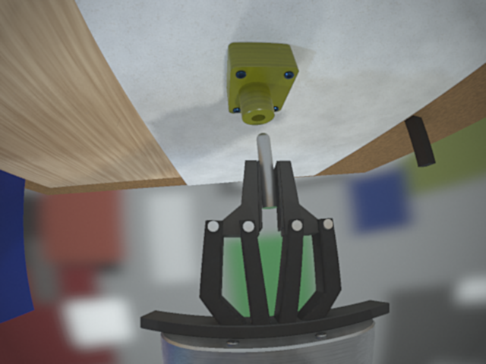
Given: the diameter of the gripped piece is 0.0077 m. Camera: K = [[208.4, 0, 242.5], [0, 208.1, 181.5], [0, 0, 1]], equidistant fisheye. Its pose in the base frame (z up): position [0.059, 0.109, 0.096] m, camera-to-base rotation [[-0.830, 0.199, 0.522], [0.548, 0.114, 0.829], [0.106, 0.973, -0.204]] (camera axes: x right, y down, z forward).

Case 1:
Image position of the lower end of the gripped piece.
(262, 133)
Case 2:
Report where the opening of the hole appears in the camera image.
(258, 118)
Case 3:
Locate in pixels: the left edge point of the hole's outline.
(251, 119)
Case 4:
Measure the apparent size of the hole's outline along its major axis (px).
14 px
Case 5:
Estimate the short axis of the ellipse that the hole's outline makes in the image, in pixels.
7 px
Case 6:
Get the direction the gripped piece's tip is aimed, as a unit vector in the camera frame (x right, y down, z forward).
[-0.06, -0.96, 0.28]
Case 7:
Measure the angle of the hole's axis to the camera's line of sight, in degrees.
61°
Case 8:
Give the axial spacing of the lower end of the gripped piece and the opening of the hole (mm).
8.2 mm
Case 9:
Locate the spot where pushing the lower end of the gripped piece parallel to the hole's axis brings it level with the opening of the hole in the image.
(260, 120)
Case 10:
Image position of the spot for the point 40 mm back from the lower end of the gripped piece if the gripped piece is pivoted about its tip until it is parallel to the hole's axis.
(272, 205)
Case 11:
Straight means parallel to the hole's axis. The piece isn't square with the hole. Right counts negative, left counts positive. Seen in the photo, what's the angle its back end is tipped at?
2°
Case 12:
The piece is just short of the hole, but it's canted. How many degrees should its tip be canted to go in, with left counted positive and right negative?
+2°
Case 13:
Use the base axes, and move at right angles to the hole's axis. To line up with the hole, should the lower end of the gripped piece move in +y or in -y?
-y
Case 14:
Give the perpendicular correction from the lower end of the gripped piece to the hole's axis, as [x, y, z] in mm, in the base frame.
[-0.6, -3.7, 0.0]
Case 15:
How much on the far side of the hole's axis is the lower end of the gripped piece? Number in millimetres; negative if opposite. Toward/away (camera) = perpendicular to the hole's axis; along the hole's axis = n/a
3.6
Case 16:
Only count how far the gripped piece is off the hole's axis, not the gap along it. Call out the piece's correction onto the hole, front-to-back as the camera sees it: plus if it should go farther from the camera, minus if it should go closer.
-3.6 mm
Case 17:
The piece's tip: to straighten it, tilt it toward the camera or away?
Toward, by 5°.
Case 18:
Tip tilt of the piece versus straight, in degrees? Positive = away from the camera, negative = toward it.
+5°
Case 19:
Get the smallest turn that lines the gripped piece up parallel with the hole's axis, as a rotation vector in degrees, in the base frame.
[-5, 0, 0]
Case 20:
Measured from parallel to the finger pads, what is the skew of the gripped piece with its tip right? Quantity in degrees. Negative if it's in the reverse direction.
-3
